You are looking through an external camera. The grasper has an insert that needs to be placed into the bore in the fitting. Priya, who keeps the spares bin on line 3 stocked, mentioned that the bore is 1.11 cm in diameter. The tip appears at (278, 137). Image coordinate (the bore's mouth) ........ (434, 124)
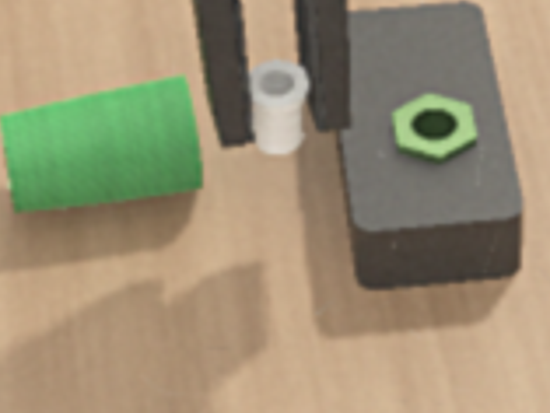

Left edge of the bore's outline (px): (410, 125)
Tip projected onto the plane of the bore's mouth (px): (279, 157)
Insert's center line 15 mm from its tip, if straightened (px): (275, 88)
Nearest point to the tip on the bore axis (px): (434, 104)
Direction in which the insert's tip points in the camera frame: [-0.02, 0.76, 0.65]
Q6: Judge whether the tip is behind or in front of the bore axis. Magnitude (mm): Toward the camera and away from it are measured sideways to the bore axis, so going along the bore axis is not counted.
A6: In front, 9 mm
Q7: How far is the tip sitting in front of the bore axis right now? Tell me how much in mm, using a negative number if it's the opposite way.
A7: 9
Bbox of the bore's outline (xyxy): [410, 107, 458, 141]
